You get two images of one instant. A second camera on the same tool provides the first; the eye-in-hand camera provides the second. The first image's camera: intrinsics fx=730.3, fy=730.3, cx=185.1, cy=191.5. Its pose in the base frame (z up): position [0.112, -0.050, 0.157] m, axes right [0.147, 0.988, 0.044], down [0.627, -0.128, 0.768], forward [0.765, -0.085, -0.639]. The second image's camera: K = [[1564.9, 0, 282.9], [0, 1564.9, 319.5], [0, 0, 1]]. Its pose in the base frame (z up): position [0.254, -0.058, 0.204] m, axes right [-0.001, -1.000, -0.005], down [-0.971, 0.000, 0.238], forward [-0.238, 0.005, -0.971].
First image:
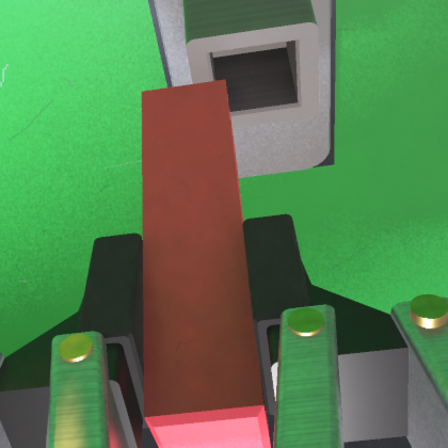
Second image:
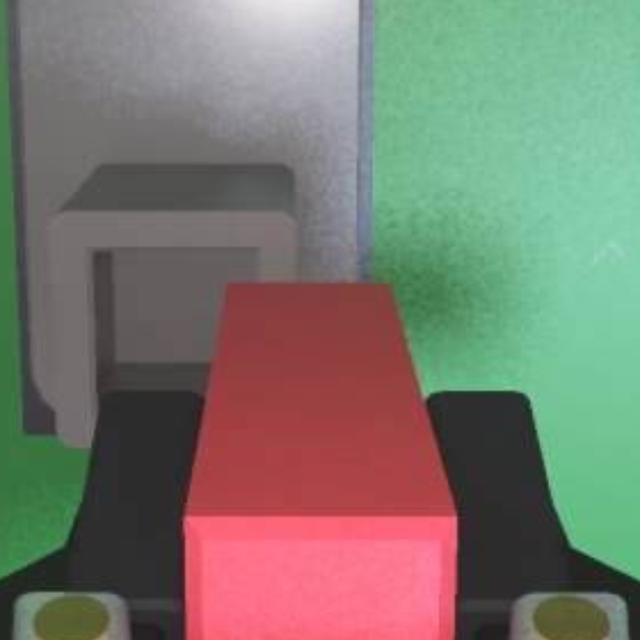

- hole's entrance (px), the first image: (255, 80)
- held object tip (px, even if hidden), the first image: (189, 111)
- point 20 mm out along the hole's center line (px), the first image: (267, 152)
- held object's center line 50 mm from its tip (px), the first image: (204, 337)
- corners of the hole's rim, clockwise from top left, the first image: (209, 54), (295, 42), (298, 104), (219, 115)
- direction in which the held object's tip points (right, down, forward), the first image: [-0.04, -0.77, 0.64]
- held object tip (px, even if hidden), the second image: (308, 358)
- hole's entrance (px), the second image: (174, 331)
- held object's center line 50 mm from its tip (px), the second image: (316, 546)
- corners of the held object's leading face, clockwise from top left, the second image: (238, 290), (378, 290), (376, 424), (239, 424)
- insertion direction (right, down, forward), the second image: [0.00, -0.24, 0.97]
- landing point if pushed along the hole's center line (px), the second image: (307, 340)
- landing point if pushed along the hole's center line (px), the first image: (187, 87)

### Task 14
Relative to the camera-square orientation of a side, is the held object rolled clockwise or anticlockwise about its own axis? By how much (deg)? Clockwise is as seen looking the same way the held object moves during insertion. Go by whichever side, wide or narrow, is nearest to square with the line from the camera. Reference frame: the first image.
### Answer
anticlockwise, 5.5°

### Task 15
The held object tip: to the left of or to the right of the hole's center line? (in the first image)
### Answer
left

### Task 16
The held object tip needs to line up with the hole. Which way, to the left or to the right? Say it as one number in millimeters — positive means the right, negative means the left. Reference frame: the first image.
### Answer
+14.0
